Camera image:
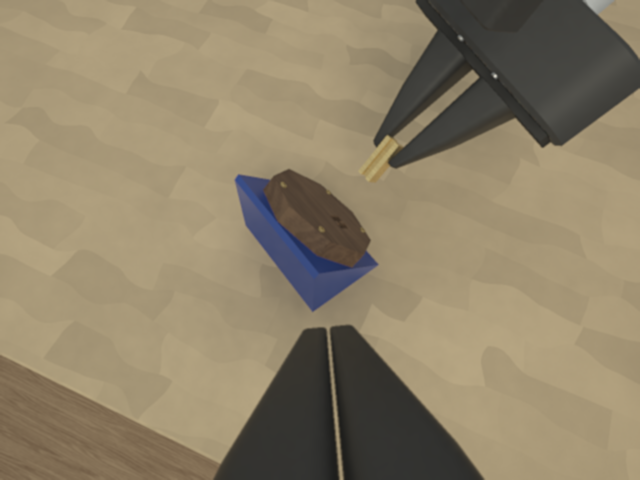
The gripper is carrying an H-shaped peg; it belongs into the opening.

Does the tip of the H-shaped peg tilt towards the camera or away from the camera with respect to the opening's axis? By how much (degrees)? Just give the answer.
Away, 2°
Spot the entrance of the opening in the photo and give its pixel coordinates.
(339, 222)
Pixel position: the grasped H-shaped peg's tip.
(366, 177)
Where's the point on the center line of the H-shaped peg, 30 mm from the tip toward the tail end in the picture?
(393, 145)
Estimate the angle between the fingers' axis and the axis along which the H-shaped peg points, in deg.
9°
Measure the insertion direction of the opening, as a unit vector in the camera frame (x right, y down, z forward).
[-0.61, 0.70, 0.38]
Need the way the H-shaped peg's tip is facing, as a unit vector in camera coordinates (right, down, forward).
[-0.59, 0.70, 0.41]
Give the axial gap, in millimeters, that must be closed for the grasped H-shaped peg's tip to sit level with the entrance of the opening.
38.6 mm
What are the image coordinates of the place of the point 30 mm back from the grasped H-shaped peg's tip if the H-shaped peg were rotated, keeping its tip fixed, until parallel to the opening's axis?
(393, 146)
